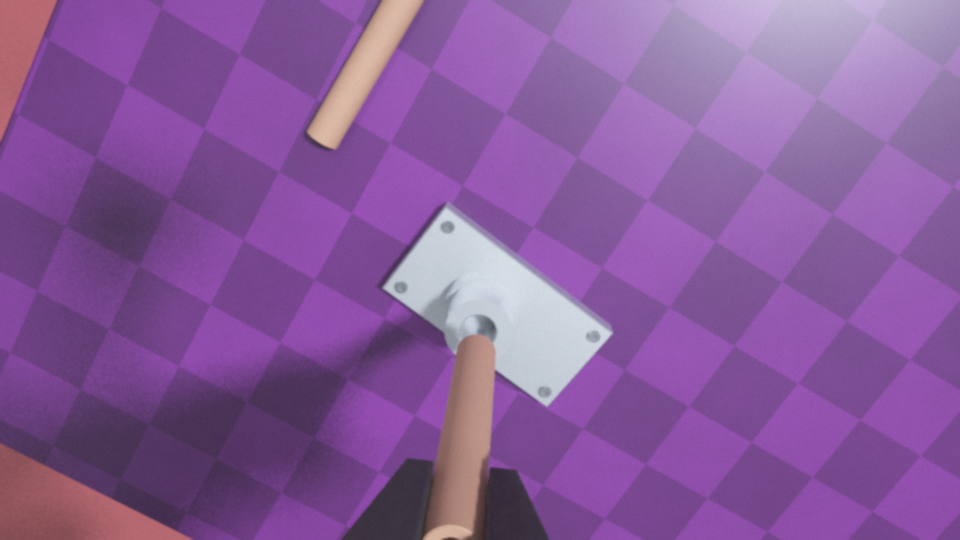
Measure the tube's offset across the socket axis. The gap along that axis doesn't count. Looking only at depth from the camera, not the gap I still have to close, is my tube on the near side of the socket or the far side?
It's on the near side.
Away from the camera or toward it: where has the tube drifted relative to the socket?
Toward it
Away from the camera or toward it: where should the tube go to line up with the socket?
Away from it
